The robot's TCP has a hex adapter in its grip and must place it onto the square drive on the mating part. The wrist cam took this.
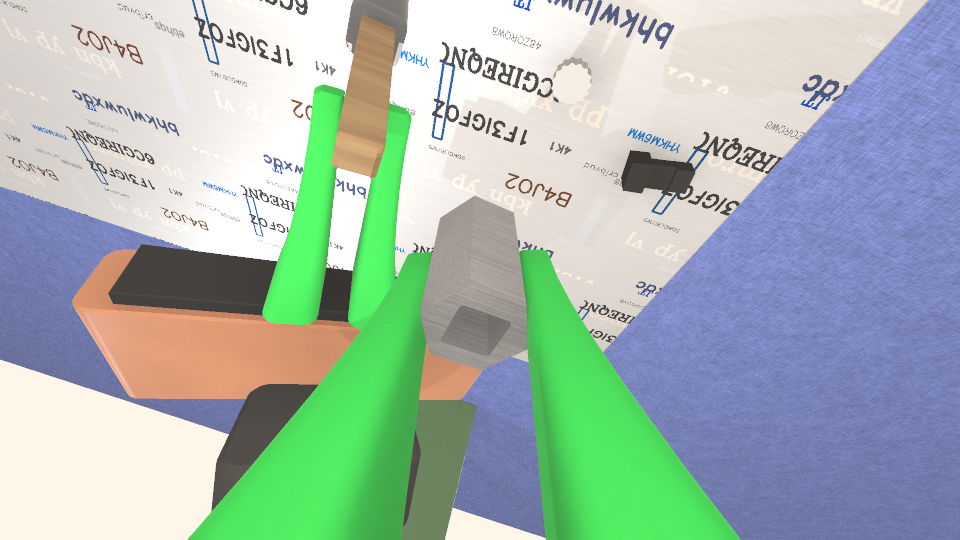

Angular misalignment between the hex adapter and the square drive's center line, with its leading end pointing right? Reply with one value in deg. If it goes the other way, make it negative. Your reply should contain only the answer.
8

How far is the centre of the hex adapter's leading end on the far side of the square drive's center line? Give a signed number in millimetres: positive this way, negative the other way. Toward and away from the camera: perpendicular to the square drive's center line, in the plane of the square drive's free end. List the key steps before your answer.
Leading end at (478, 233), square drive at (357, 160)
Gap along the axis ≈ 3.8 mm
Pushed straight on, it lands at (477, 222)
Its miss has a component of 57.4 px away from the camera
Scale that way ≈ 3.09 px/mm
Offset = 57.4 / 3.09 = 18.6 mm
Answer: 18.6

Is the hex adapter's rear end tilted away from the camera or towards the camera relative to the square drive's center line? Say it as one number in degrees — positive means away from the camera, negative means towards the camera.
-20

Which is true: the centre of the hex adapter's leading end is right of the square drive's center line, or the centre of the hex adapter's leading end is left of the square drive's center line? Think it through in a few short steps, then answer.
Leading end at (478, 233), square drive at (357, 160)
Gap along the axis ≈ 3.8 mm
Pushed straight on, it lands at (477, 222)
Its miss has a component of 118.7 px right
Scale that way ≈ 4.29 px/mm
Offset = 118.7 / 4.29 = 27.7 mm
Answer: Right
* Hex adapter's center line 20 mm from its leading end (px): (477, 280)
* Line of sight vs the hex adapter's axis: 30°
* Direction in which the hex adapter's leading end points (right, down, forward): [0.01, -0.59, 0.81]
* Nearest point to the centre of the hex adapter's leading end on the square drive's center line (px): (355, 172)
